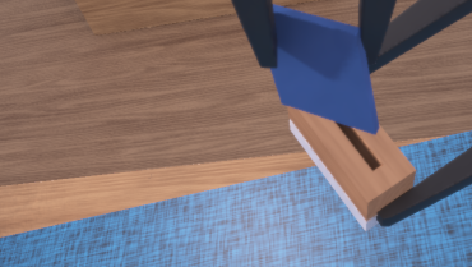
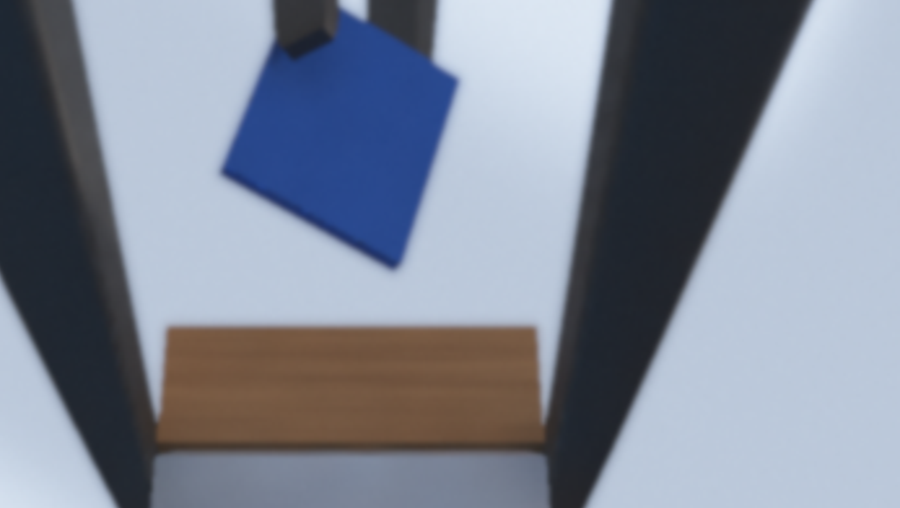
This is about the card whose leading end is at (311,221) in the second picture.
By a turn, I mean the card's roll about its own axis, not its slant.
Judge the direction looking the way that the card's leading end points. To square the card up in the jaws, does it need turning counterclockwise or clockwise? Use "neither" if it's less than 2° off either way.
counterclockwise
